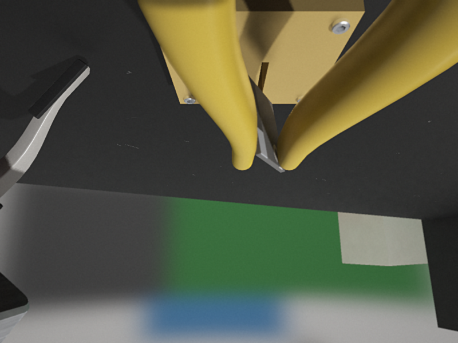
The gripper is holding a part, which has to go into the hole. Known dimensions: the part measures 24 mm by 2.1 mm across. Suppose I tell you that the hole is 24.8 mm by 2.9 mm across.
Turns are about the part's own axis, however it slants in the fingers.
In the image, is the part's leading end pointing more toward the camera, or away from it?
away
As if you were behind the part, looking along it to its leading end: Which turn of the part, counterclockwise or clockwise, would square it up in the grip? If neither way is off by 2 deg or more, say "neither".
clockwise
